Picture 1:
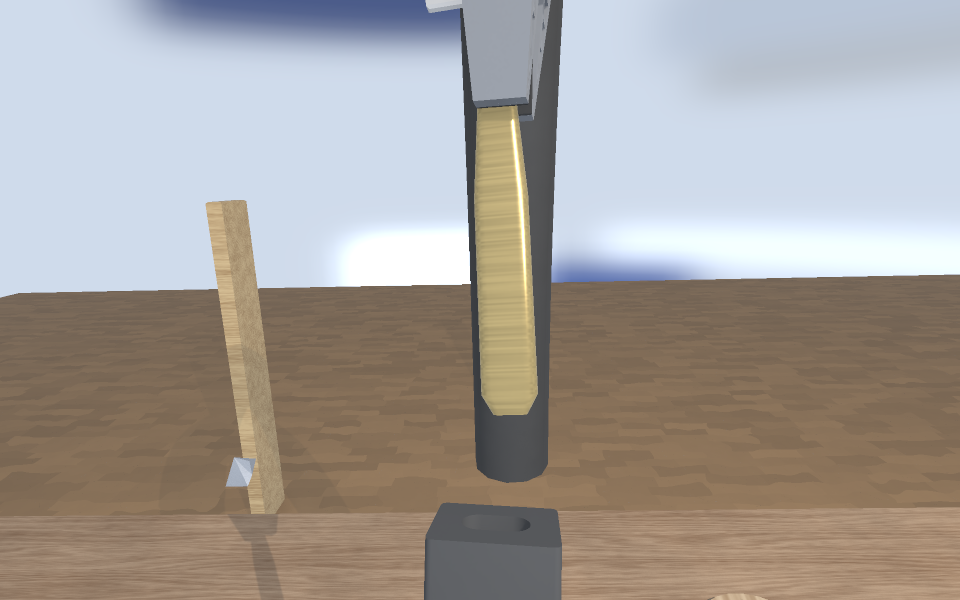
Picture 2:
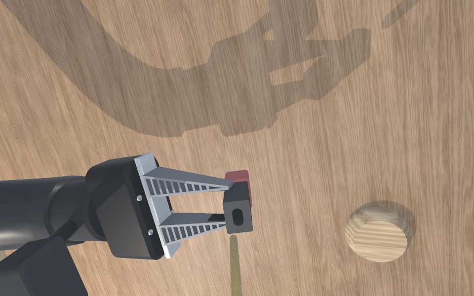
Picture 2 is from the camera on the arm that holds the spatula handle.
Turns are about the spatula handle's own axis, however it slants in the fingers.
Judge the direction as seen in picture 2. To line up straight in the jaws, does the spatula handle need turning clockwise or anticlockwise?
clockwise
